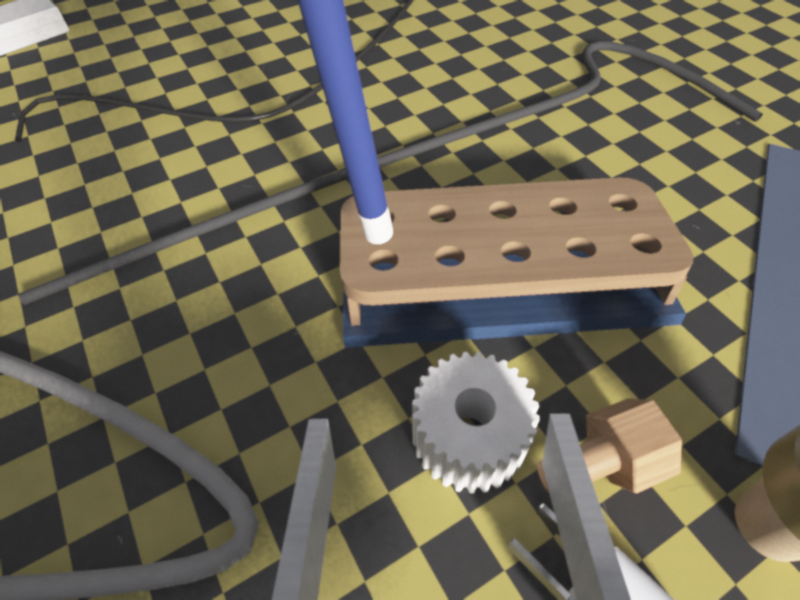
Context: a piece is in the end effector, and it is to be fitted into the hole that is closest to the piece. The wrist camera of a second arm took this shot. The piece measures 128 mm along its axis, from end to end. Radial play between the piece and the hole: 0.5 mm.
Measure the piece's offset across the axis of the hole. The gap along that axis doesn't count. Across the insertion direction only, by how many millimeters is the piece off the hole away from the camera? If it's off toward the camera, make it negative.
+0.9 mm
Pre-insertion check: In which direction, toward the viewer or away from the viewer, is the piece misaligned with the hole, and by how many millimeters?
Away from the viewer, 0.9 mm
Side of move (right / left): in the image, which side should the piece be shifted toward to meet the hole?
Right
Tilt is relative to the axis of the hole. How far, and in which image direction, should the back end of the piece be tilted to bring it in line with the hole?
6° to the right
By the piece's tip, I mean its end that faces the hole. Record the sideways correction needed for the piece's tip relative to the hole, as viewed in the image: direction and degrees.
Left, 6°
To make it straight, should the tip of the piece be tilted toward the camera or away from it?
The tip should be tilted 9° toward the camera.
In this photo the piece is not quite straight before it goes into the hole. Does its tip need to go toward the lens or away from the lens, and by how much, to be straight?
Toward the lens, 9°
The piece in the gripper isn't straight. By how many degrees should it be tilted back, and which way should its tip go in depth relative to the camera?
9°, tip toward the camera
